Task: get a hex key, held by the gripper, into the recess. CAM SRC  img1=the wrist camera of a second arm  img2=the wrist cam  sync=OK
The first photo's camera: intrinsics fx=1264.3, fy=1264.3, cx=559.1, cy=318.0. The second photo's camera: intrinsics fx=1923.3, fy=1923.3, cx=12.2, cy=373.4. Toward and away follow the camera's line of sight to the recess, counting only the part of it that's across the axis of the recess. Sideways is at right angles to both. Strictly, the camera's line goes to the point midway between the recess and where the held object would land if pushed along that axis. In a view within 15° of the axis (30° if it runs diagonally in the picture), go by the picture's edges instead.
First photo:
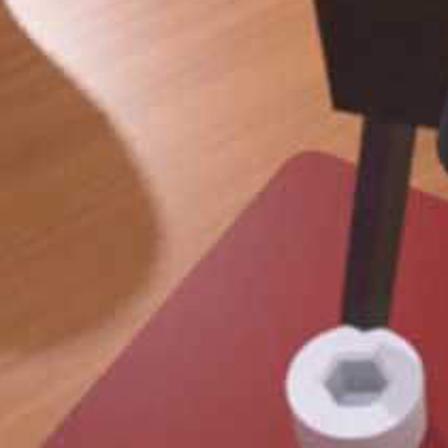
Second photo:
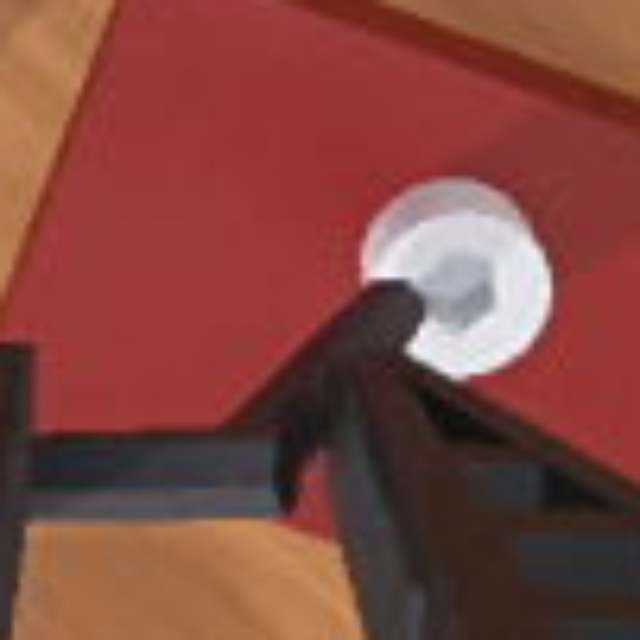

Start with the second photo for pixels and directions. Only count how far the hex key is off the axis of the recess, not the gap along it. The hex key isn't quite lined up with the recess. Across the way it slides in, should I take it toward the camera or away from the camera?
away

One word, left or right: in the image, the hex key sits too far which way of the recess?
left

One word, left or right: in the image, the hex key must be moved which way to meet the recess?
right

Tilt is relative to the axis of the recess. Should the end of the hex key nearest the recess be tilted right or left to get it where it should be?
left

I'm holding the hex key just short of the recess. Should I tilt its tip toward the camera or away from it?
Toward the camera.
